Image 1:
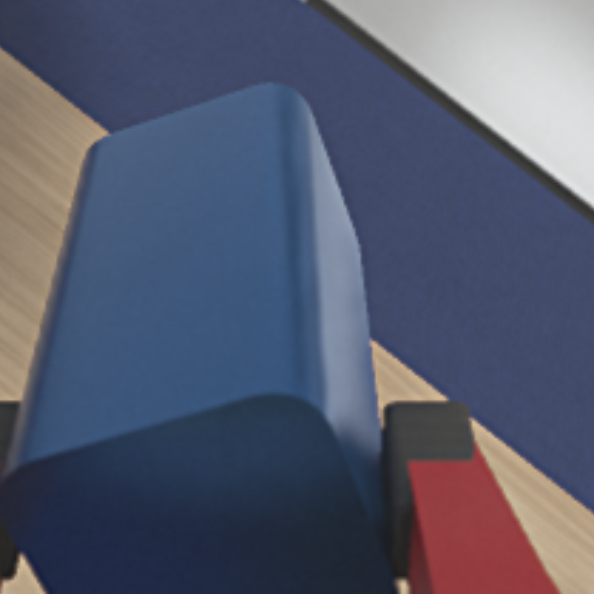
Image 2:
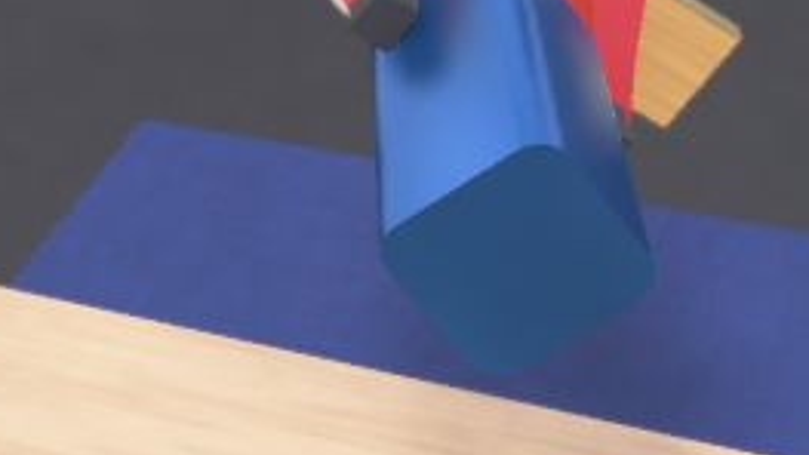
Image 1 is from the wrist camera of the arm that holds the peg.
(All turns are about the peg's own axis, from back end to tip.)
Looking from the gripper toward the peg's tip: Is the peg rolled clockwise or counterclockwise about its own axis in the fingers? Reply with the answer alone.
counterclockwise

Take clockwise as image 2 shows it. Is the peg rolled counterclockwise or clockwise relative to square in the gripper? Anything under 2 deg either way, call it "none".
clockwise

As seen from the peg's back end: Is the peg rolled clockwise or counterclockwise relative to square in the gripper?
counterclockwise

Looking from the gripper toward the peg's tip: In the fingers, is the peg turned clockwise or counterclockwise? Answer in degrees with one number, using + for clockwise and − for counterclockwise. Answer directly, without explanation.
-20
